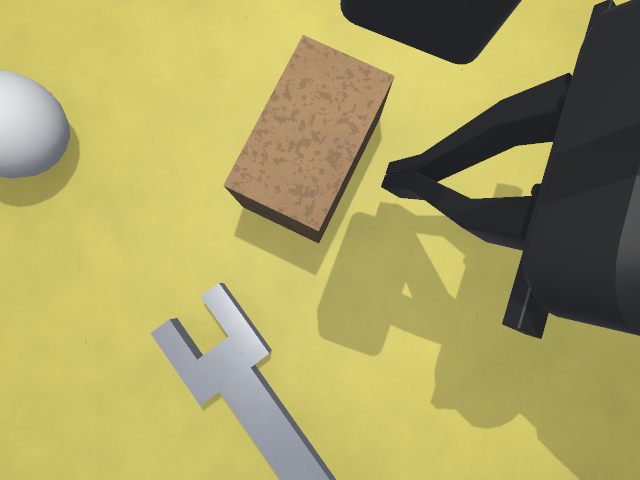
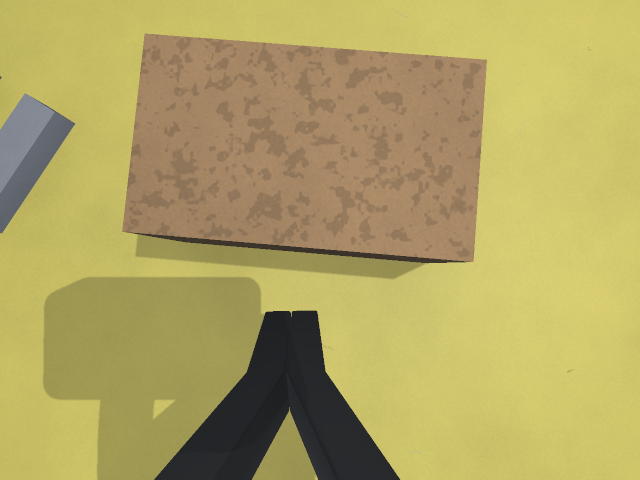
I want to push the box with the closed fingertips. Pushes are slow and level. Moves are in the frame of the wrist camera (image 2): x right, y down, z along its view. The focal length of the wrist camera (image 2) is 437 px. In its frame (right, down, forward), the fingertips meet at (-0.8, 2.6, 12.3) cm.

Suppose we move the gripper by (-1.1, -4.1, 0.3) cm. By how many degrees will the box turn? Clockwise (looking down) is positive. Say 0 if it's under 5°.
18

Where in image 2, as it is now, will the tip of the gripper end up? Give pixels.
(254, 185)
